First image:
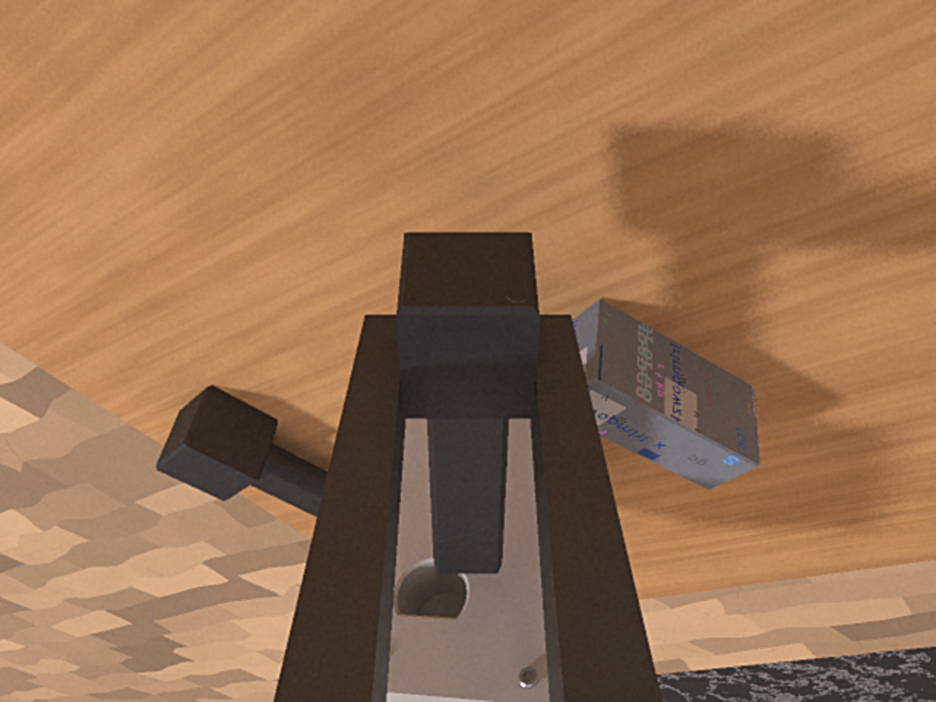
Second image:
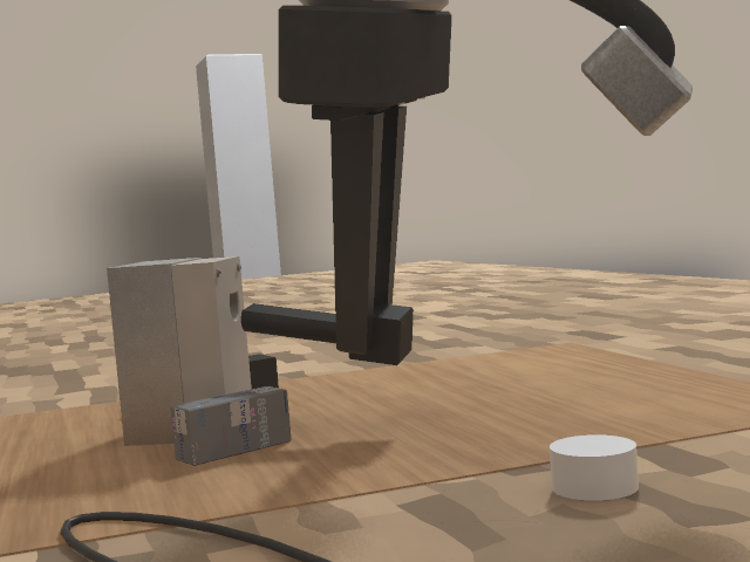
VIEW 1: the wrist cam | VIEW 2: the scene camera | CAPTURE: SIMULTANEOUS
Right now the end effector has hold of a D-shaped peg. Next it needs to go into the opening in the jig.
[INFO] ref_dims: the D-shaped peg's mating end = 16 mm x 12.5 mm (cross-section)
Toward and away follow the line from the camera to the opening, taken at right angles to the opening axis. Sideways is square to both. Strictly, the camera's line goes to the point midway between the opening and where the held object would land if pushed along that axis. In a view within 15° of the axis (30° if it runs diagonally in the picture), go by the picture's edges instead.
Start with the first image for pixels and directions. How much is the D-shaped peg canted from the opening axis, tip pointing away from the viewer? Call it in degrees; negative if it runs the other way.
-2
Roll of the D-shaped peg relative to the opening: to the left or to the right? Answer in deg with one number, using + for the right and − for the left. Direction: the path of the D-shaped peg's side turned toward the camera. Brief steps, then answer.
Across its tip, its midline runs from (433, 556) to (502, 556)
Matched to the opening, that would run from (433, 552) to (502, 561)
So it's rolled about 9° to the right
Answer: +9
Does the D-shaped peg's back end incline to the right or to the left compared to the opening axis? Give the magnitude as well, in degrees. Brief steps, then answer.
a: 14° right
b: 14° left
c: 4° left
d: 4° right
Tip at (468, 556)
50 mm back along its center line: (468, 405)
If it were straight, that would be at (413, 435)
The difference has a component of 63.5 px to the right
At about 5.32 px/mm, that's 63.5 / 5.32 = 11.9 mm
Its back end leans asin(11.9 / 50) = 14° that way, so its tip points to the left
Answer: a
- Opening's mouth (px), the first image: (431, 594)
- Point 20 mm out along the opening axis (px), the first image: (409, 555)
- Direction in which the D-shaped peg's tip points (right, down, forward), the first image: [0.00, 0.74, 0.67]
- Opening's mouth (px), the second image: (234, 303)
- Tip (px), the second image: (247, 315)
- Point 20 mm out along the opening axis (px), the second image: (272, 301)
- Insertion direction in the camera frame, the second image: [-0.99, 0.07, 0.13]
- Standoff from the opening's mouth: 9.1 mm
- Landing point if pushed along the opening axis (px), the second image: (230, 316)
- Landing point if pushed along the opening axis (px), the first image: (475, 574)
